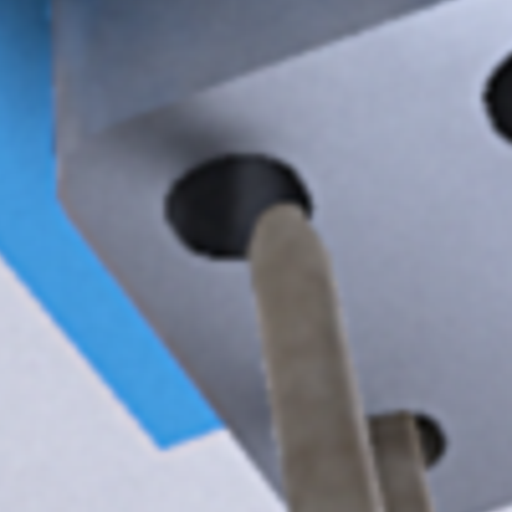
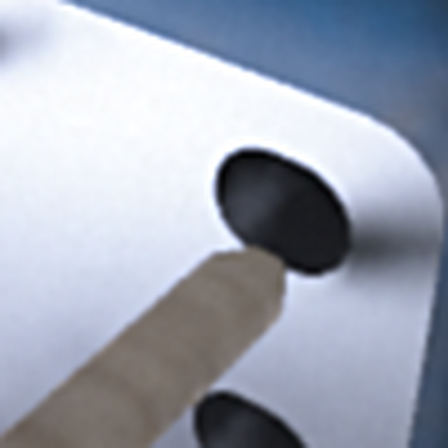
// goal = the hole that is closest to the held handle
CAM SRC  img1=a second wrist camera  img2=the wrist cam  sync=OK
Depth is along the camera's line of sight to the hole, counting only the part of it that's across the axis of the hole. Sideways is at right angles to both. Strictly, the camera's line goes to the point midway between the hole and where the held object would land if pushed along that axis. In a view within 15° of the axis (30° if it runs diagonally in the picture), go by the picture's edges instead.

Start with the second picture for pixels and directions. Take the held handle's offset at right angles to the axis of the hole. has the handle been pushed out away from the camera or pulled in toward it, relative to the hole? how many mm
pushed out away from the camera, 3.1 mm

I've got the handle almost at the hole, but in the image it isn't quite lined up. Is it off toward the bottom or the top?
bottom

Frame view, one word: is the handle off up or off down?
down
